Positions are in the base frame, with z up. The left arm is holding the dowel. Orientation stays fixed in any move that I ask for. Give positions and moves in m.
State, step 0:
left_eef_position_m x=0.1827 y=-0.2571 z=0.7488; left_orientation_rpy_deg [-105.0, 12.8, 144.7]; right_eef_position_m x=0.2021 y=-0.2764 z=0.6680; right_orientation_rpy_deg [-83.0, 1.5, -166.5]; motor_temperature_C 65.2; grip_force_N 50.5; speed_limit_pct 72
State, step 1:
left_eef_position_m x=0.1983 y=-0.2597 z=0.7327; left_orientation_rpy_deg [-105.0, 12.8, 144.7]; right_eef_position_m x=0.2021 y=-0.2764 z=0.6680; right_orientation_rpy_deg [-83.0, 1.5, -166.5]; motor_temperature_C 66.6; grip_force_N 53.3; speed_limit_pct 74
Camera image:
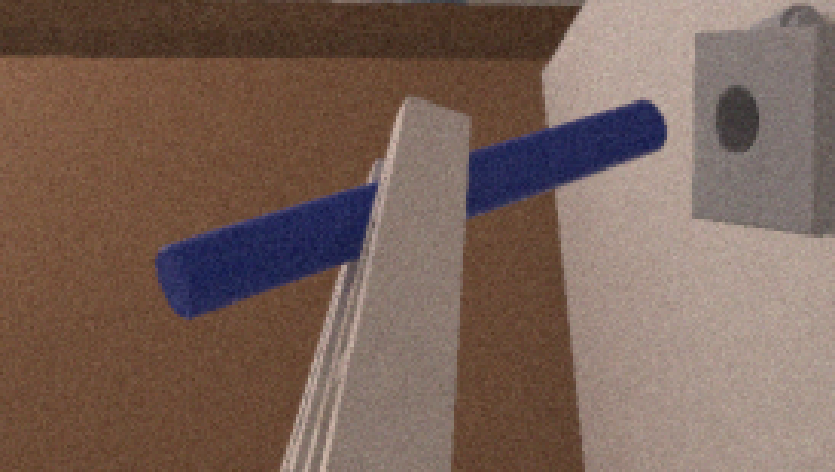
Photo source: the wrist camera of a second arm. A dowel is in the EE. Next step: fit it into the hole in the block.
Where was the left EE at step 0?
x=0.1827 y=-0.2571 z=0.7488

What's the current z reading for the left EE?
0.7327 m
